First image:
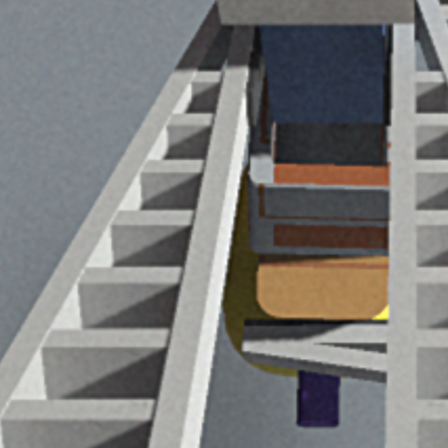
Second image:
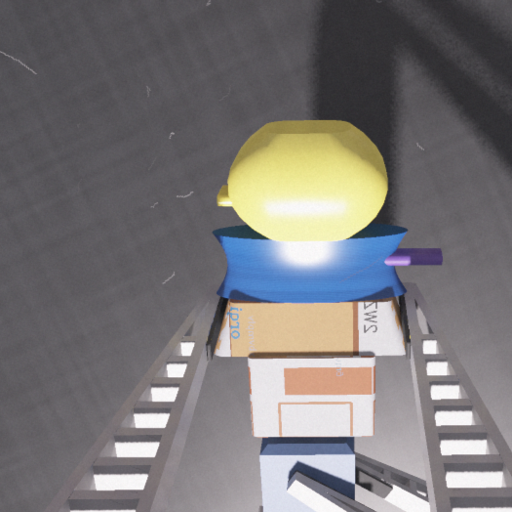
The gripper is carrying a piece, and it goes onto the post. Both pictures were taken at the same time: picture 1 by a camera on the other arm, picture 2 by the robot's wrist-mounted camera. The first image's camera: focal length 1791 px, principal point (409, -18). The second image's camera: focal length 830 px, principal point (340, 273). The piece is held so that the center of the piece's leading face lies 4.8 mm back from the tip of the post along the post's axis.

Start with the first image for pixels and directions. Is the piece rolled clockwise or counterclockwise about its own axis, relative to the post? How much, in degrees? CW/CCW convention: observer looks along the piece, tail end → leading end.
0°
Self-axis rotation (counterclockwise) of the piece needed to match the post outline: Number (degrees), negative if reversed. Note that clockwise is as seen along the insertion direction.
0
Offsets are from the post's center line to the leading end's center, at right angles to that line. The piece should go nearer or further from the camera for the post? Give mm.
Further, 2 mm.
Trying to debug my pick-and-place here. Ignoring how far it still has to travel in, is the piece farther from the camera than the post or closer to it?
Closer
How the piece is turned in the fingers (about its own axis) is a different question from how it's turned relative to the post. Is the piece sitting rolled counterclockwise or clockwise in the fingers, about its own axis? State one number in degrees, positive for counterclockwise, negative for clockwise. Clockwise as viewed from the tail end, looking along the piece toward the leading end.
0
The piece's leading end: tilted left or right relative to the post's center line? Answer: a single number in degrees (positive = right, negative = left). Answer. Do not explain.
+4
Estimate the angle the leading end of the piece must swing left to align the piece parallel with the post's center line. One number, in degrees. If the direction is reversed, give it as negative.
+4
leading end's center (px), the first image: (332, 72)
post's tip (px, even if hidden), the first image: (332, 40)
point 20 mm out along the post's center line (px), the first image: (338, 114)
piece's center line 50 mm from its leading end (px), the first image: (321, 231)
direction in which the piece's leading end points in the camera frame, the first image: [0.07, -0.50, -0.86]
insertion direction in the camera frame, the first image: [0.00, -0.50, -0.86]
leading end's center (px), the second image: (314, 416)
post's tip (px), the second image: (308, 433)
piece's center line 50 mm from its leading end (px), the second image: (309, 227)
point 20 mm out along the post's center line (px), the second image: (305, 365)
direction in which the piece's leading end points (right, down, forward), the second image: [0.01, 0.94, 0.35]
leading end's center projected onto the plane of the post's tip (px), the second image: (315, 432)
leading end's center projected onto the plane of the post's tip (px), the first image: (330, 54)
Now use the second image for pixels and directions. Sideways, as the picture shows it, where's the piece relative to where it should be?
Too far right
